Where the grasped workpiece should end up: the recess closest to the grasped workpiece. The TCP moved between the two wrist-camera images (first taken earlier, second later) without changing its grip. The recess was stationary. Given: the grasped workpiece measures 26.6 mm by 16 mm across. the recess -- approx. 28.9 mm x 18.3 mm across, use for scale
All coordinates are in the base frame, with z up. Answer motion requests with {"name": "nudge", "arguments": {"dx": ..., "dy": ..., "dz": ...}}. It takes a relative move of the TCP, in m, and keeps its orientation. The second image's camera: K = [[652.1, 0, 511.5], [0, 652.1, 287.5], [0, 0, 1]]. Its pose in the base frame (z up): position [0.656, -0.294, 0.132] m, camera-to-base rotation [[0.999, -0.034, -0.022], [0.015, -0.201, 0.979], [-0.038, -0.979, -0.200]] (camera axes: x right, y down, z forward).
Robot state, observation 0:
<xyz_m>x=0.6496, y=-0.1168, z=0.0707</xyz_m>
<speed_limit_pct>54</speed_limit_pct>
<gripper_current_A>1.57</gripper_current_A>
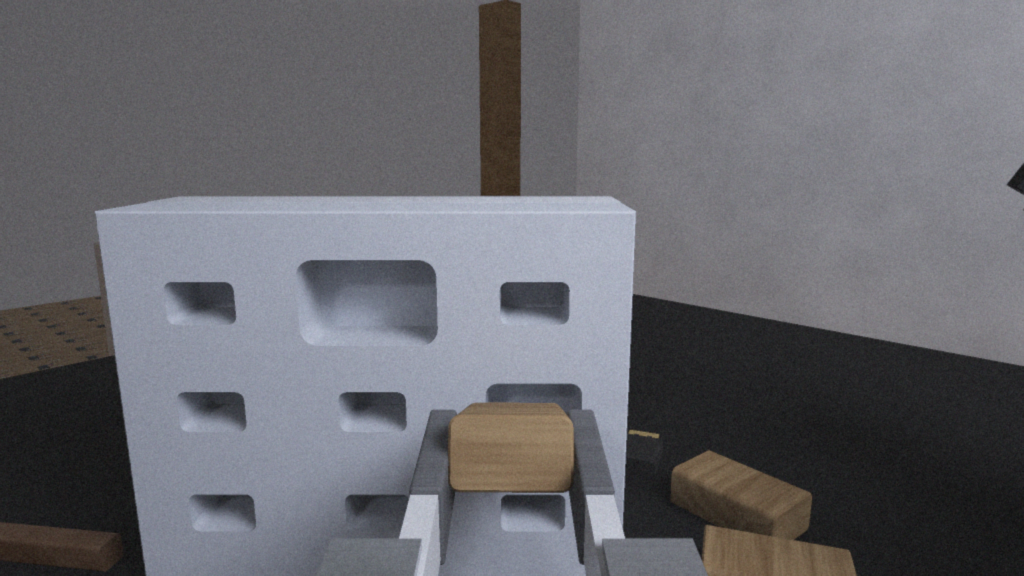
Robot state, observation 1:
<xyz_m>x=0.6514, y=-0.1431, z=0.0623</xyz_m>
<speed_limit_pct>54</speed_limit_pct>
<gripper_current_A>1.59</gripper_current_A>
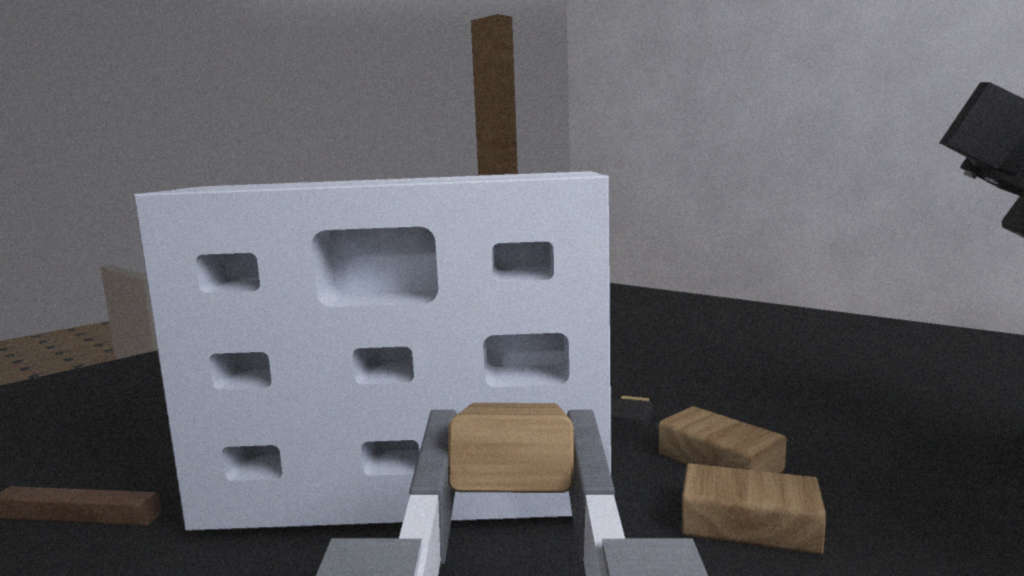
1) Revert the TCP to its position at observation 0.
{"name": "nudge", "arguments": {"dx": -0.0018, "dy": 0.0263, "dz": 0.0084}}
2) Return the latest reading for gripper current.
1.59 A
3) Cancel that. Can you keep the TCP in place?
{"name": "nudge", "arguments": {"dx": 0.0000, "dy": 0.0000, "dz": 0.0000}}
